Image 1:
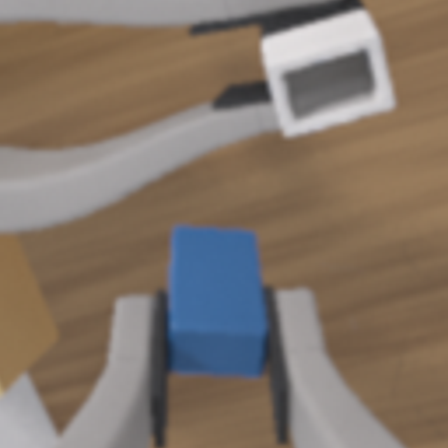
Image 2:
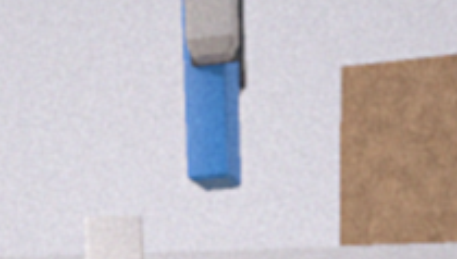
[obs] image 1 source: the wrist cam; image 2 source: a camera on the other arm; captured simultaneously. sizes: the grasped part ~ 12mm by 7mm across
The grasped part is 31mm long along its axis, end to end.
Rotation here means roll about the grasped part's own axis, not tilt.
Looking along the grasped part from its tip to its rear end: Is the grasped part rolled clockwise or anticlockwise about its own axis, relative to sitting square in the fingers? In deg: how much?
7° anticlockwise

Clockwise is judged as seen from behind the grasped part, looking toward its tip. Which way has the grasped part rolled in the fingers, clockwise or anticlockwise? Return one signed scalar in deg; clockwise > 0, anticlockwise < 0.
7
